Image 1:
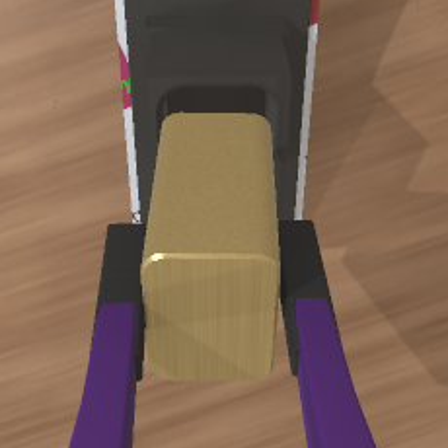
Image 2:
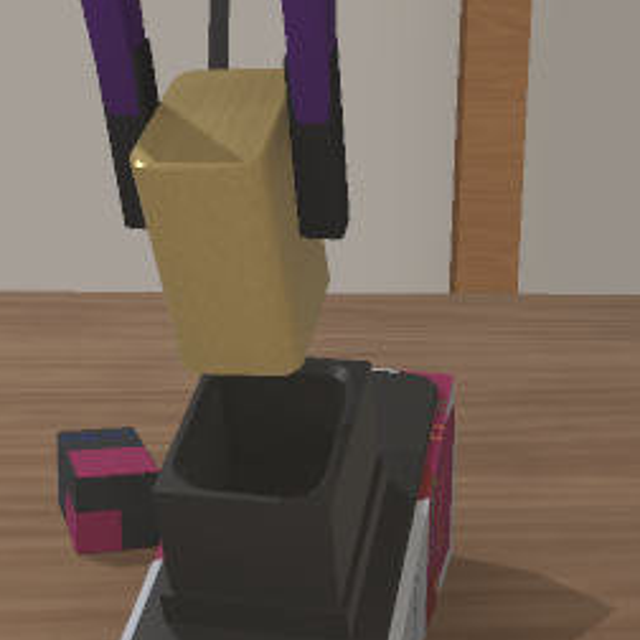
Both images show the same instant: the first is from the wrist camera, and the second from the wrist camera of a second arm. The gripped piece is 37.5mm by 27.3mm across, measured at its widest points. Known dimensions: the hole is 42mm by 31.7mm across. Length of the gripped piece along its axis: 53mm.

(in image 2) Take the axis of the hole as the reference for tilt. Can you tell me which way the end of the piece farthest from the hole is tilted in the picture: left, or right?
Left
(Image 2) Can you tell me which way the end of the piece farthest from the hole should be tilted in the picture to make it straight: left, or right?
Right
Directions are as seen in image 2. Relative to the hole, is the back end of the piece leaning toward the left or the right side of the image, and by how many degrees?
Toward the left side, 4 degrees
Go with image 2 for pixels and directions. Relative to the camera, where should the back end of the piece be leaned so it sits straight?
Away from the camera
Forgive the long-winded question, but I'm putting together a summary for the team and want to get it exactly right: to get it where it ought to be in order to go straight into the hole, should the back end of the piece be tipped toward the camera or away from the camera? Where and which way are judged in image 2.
Away
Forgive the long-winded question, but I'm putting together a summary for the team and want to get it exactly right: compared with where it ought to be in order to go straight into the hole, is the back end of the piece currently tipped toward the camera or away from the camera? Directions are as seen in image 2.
Toward
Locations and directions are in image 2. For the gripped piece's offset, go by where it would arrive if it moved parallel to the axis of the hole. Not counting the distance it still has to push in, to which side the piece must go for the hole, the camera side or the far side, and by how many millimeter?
To the camera side, 8.2 mm.
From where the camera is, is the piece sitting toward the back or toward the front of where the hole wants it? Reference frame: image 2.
back
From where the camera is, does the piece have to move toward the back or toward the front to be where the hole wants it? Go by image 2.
front
